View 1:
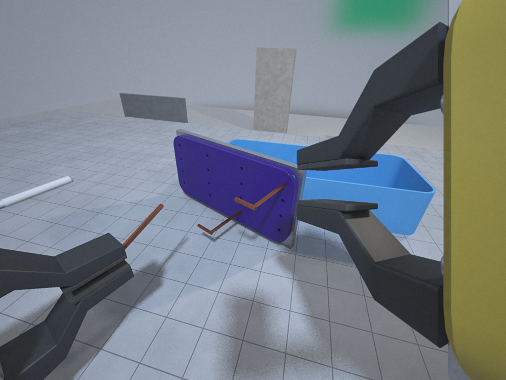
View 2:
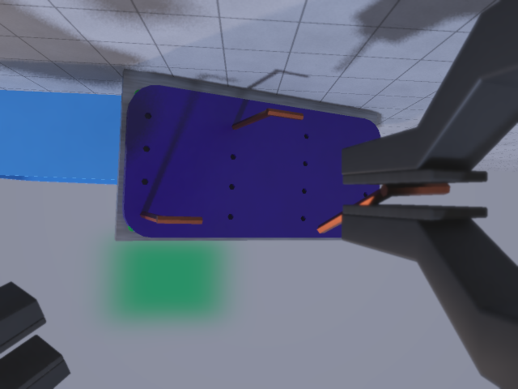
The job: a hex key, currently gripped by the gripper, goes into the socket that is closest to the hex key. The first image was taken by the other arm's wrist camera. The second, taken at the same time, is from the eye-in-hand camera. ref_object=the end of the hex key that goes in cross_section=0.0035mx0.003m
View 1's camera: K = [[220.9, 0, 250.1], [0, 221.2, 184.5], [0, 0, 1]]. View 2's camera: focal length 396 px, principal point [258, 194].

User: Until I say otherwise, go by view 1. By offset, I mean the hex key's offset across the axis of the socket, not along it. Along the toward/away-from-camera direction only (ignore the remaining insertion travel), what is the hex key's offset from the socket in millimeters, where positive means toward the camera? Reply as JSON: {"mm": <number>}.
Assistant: {"mm": -3}
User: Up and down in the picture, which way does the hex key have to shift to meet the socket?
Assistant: Down
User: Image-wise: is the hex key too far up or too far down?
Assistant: Too far up
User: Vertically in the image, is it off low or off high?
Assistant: High
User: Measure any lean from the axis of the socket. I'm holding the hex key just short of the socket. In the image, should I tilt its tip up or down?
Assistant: Down
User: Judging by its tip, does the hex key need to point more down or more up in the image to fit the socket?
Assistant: down
